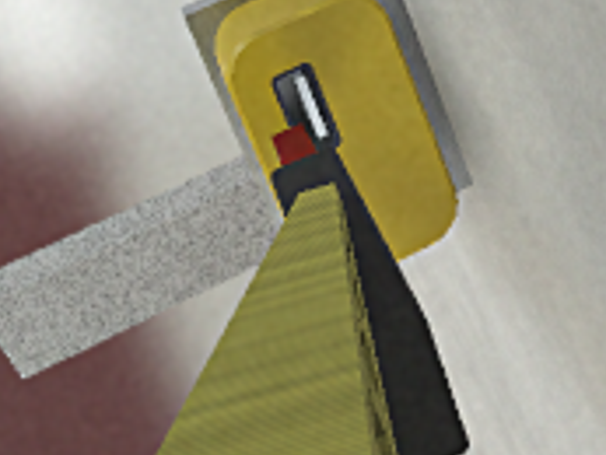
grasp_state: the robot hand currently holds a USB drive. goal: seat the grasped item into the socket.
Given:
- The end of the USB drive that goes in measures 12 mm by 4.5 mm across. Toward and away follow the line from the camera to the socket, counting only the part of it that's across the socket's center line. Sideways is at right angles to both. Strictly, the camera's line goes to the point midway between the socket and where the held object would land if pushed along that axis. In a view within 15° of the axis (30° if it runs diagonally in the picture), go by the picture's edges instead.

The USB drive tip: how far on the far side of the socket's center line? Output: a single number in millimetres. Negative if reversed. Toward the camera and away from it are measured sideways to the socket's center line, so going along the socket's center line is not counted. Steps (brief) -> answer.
Tip at [300, 167], socket at [306, 112]
Gap along the axis ≈ 9.5 mm
Pushed straight in, it lands at [287, 138]
Its miss has a component of 14.4 px away from the camera
Scale that way ≈ 6.59 px/mm
Offset = 14.4 / 6.59 = 2.2 mm
Final answer: 2.2
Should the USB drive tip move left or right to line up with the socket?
right
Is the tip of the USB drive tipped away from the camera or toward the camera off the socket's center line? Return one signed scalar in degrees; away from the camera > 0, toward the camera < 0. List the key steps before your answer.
If it were straight, the USB drive would be seen about 27° from end-on
It's seen about 30° from end-on
Its back end leans 30 - 27 = 3° away from the camera, so its tip points toward the camera
Final answer: -3
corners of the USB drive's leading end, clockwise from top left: [270, 135], [302, 121], [329, 198], [298, 211]
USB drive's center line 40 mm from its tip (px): [388, 360]
